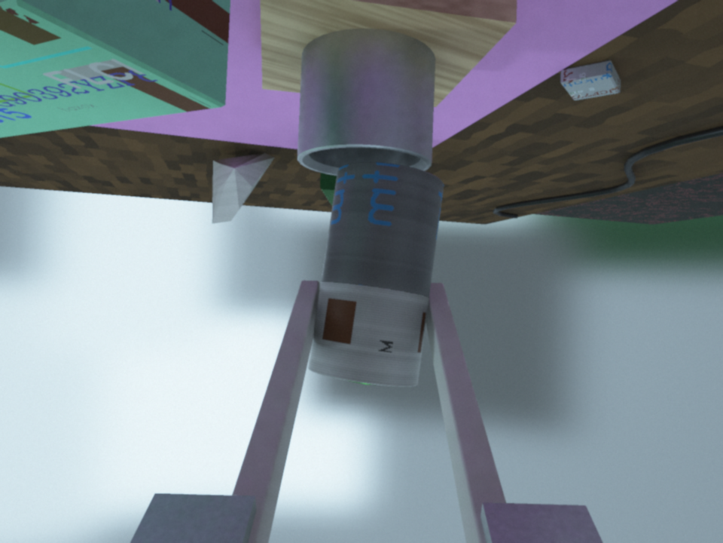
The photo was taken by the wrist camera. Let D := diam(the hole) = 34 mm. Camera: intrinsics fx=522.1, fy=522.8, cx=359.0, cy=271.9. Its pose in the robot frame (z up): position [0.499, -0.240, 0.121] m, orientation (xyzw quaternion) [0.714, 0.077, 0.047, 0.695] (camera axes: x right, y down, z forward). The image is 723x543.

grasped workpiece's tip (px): (390, 178)
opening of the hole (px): (364, 164)
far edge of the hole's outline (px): (365, 176)
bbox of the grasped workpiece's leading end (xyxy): [337, 161, 443, 193]
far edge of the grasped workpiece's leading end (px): (388, 191)
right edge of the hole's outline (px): (419, 166)
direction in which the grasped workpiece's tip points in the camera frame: [0.14, -0.99, 0.09]
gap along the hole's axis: 4 mm
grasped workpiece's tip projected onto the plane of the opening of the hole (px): (390, 166)
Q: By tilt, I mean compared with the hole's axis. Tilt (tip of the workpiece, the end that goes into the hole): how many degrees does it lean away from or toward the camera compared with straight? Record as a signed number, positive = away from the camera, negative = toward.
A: 3.5°
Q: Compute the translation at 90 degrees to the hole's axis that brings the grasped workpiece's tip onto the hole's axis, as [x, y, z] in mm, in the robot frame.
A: [-8.4, 0.1, 0.0]
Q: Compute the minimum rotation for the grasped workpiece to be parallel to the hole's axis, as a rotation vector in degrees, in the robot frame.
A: [2, 6, 0]
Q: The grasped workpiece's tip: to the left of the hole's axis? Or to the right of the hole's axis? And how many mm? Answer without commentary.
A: right, 8 mm
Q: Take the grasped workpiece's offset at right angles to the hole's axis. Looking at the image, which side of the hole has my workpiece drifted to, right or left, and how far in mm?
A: Right, 8 mm
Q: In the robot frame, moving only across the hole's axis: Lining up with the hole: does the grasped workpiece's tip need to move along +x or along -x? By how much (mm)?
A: -x, 8 mm
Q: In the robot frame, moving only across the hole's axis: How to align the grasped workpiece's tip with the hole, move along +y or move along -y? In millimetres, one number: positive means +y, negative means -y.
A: 0
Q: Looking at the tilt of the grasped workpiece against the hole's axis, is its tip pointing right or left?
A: right
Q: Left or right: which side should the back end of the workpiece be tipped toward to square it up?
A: Right
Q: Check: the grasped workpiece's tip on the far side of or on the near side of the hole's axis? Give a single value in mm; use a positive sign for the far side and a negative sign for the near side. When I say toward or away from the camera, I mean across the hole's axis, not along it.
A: 2
